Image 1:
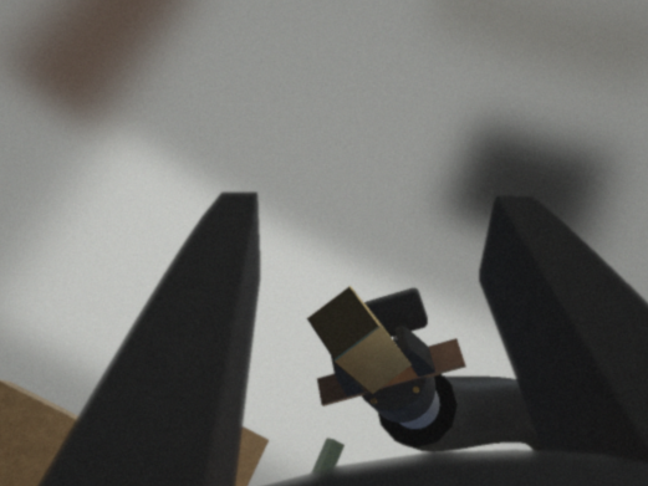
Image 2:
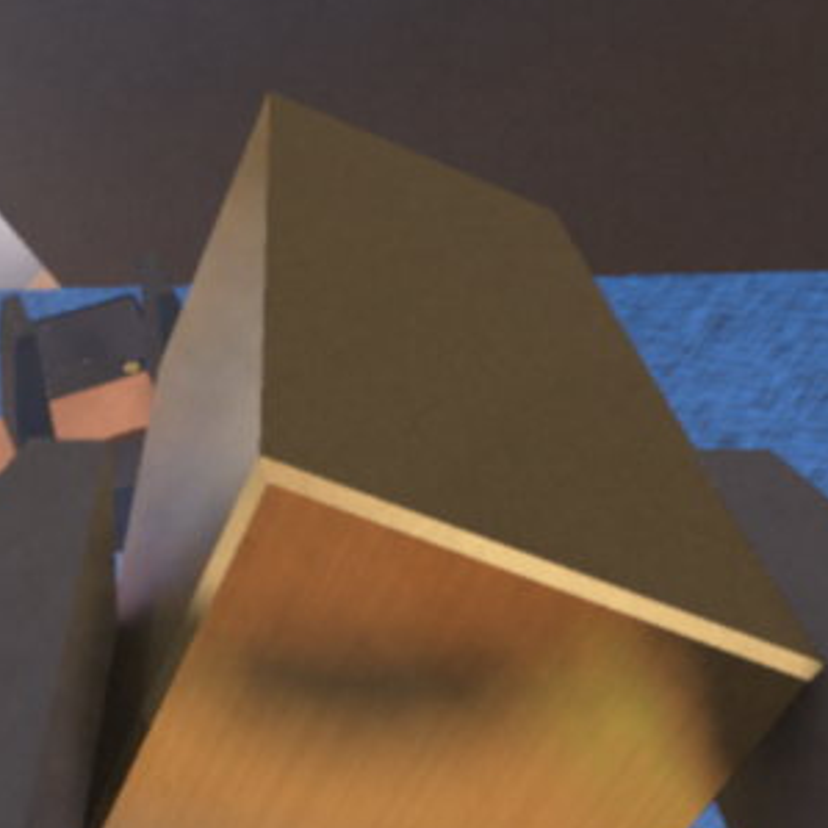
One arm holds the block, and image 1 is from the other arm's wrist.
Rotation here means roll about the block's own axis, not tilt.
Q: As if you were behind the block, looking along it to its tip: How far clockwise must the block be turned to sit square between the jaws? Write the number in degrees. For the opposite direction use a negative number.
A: -21
